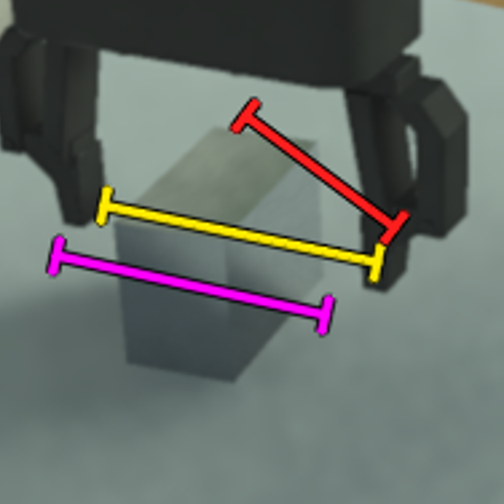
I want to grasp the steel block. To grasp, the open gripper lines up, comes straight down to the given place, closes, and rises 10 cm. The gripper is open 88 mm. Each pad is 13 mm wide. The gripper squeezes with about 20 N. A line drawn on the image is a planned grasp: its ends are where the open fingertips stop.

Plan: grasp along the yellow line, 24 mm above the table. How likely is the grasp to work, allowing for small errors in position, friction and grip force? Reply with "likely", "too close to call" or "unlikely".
likely
